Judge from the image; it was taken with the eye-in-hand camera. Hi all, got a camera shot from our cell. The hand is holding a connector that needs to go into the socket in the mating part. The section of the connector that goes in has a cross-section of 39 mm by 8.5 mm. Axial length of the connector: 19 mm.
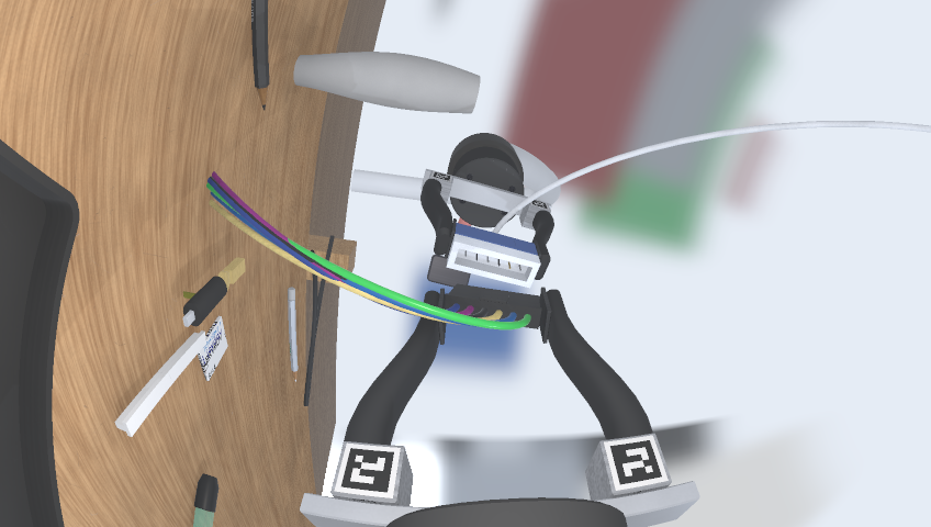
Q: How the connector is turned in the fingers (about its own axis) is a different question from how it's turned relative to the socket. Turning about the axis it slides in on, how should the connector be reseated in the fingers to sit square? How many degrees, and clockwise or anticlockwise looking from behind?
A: 6.5 degrees anticlockwise
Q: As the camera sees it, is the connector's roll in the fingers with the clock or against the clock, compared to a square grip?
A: with the clock
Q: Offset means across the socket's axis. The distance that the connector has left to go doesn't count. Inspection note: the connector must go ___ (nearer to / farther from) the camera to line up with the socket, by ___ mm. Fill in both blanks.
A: Nearer to, 3.7 mm
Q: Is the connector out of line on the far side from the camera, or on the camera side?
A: On the far side from the camera, 3.7 mm.
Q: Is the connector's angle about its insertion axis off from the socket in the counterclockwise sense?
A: Yes.
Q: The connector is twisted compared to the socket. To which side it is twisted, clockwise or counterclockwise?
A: Counterclockwise
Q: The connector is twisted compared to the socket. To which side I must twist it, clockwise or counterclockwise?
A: Clockwise
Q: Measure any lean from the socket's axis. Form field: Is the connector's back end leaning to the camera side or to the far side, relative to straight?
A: The back end leans 19.3° to the camera side.
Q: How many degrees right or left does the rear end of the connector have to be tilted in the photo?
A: 8.2° right.
